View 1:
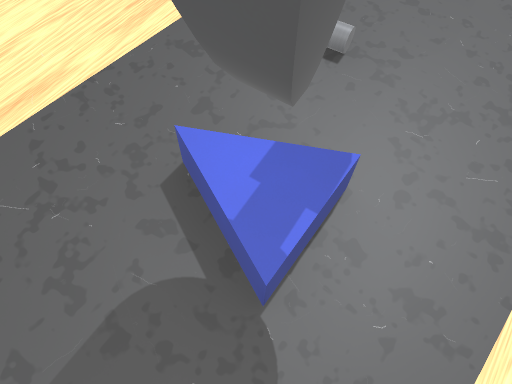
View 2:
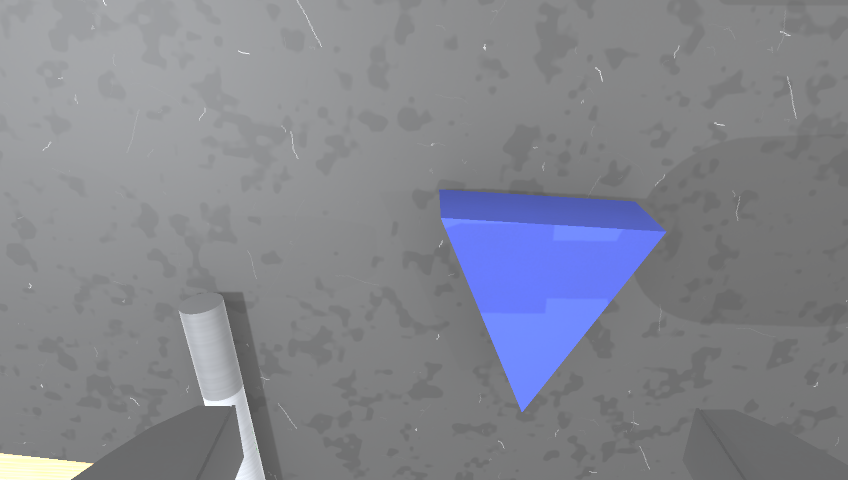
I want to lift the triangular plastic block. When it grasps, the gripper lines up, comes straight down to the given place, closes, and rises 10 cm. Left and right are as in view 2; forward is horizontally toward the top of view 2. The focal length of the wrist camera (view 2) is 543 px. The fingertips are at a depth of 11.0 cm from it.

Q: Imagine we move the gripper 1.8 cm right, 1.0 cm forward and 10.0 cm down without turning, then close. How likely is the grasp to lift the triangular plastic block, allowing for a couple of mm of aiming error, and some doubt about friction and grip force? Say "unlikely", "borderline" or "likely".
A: unlikely

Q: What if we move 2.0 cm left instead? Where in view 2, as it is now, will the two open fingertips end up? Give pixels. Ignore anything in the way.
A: (140, 430) and (588, 434)

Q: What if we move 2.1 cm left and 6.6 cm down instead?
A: (240, 279) and (529, 281)

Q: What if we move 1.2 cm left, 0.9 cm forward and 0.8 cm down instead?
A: (189, 370) and (624, 373)
